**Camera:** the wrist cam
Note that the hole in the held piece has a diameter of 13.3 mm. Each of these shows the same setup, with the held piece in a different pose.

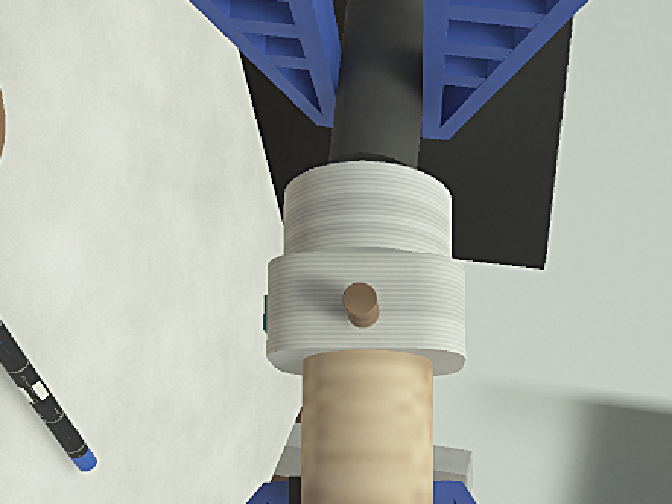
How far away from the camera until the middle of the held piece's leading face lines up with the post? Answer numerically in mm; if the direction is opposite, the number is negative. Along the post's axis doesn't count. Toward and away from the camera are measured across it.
0.2
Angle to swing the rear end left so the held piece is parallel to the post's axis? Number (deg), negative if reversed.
5.7
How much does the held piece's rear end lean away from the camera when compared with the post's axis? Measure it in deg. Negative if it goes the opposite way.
-2.4
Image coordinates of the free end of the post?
(372, 173)

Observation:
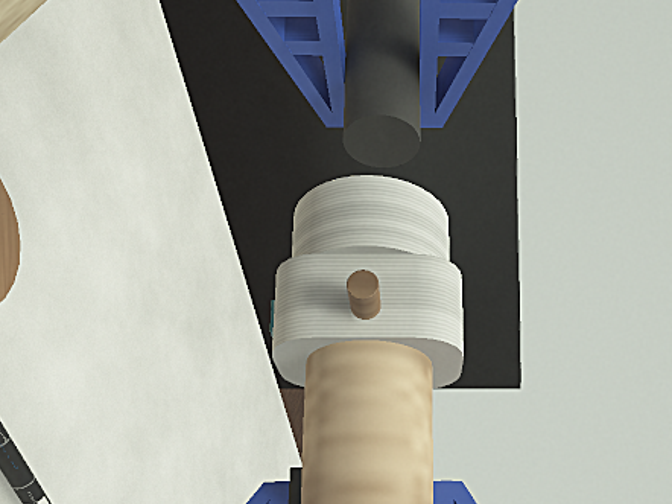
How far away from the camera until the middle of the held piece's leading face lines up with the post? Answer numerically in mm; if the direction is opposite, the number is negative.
1.6
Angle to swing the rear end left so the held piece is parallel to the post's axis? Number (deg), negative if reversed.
0.0
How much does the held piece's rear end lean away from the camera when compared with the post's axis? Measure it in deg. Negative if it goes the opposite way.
0.0
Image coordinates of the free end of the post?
(381, 142)

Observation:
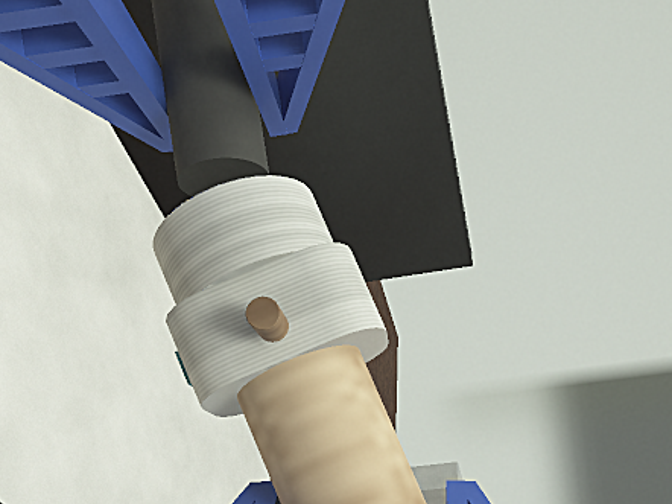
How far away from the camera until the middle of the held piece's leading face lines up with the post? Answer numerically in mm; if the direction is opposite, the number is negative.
-2.5
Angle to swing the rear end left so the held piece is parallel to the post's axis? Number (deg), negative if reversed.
13.6
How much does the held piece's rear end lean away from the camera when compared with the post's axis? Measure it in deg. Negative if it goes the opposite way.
-3.1
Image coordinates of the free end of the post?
(224, 180)

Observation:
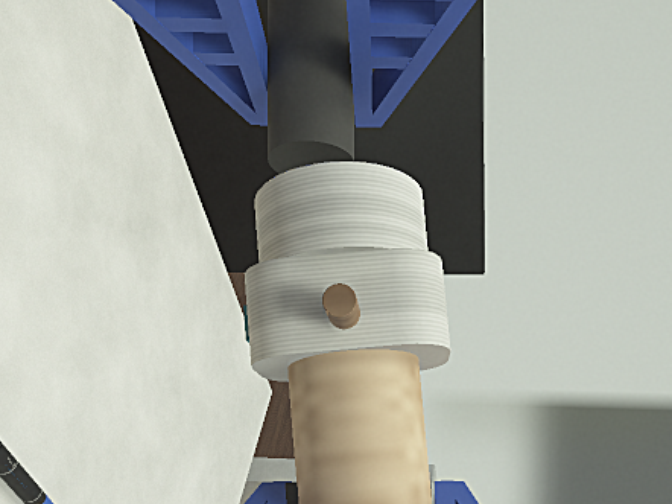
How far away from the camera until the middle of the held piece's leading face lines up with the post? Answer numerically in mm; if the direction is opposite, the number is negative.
2.9
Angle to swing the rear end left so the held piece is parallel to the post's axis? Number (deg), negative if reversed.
4.2
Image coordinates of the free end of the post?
(311, 162)

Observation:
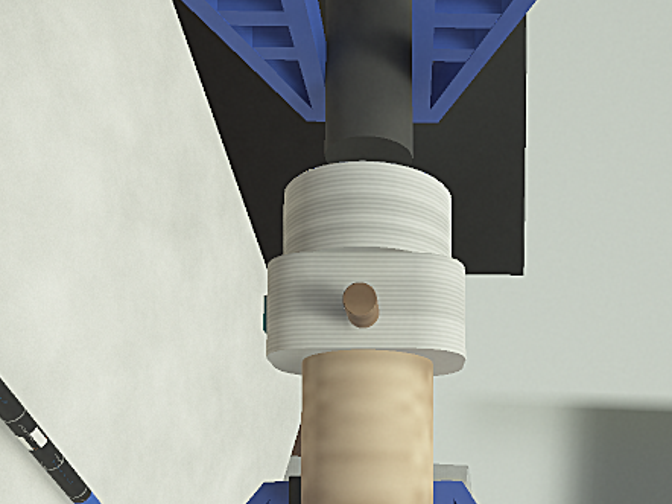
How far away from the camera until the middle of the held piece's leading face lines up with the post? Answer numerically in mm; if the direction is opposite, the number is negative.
0.0
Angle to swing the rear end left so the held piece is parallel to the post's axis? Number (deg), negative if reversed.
0.0
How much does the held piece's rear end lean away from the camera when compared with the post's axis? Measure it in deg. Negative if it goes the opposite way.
0.0
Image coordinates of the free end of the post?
(368, 158)

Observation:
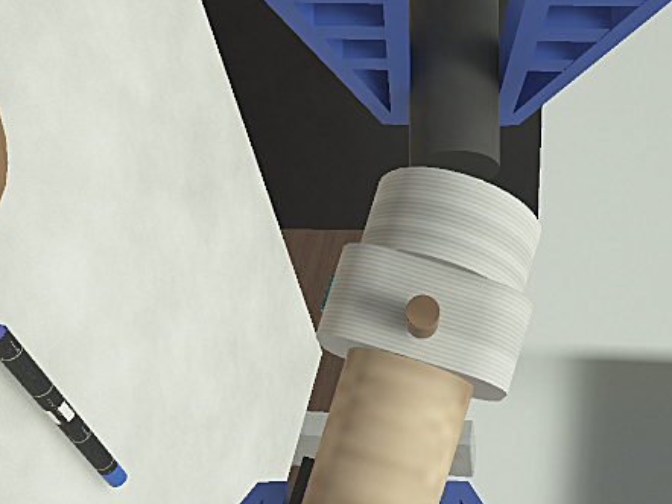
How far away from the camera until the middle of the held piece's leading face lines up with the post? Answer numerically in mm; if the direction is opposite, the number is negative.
-1.4
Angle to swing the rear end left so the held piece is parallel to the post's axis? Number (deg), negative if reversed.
-16.8
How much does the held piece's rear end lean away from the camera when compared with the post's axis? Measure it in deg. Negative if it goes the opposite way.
-2.9
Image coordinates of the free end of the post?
(454, 169)

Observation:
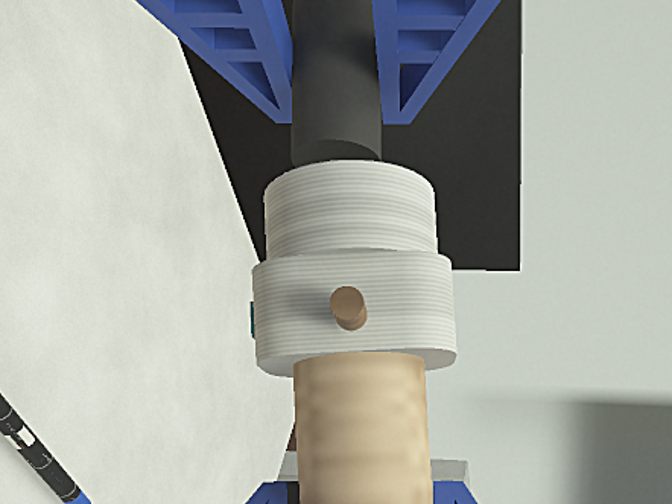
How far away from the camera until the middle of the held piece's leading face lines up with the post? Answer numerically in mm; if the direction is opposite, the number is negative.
0.3
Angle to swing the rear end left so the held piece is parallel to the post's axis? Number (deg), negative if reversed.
3.4
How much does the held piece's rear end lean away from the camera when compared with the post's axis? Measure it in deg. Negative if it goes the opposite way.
1.2
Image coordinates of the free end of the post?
(336, 161)

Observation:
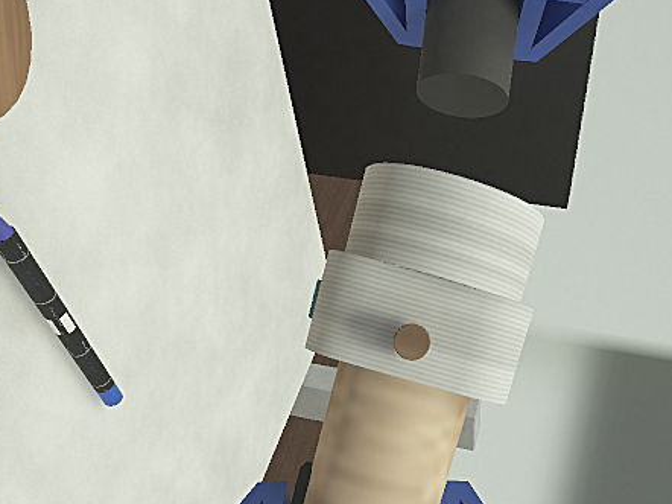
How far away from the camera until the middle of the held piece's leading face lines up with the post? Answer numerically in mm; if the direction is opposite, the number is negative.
5.6
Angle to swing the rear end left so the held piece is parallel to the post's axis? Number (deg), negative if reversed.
-8.6
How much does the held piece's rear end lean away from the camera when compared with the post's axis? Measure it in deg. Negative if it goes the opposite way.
7.8
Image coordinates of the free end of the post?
(462, 96)
